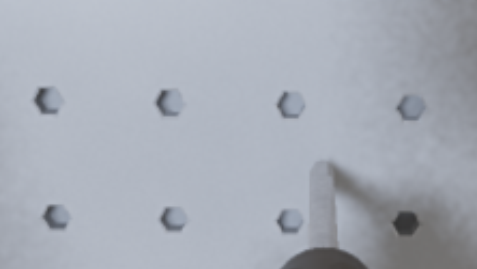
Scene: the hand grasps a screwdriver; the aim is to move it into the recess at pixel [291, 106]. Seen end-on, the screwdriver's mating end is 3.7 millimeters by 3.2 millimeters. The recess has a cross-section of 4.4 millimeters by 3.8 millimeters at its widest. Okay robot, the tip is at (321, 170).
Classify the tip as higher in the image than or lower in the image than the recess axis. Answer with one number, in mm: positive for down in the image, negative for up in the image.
10

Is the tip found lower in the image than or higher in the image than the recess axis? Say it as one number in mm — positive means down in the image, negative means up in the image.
10

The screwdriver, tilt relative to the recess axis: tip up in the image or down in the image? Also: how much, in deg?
0°

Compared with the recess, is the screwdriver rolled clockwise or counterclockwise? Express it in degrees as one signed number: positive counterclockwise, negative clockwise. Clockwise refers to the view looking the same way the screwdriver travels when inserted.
2
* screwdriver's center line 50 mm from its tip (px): (323, 263)
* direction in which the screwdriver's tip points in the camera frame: [-0.02, -0.42, 0.91]
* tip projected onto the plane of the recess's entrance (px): (321, 168)
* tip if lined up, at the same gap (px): (290, 108)
